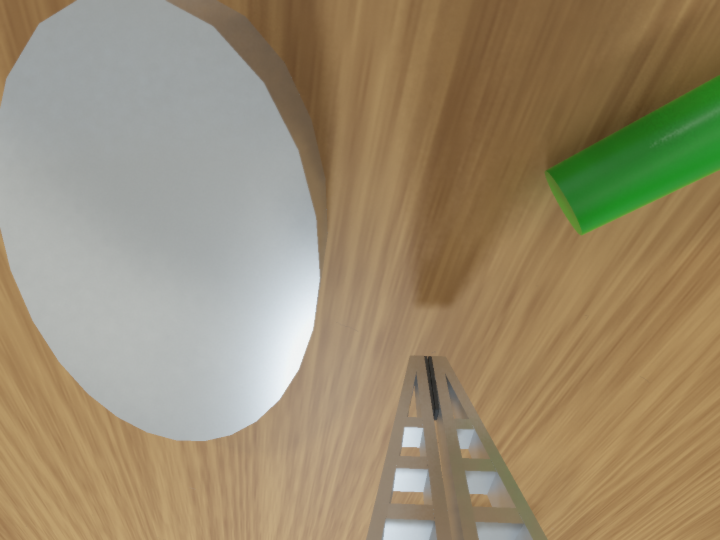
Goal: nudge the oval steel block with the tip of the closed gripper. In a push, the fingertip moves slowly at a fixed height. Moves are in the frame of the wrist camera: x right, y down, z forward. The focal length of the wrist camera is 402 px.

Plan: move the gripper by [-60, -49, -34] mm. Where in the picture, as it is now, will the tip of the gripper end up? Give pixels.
[158, 156]

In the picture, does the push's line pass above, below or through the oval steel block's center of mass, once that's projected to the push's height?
Above it

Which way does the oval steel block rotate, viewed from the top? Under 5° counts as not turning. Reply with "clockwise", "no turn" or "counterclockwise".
counterclockwise
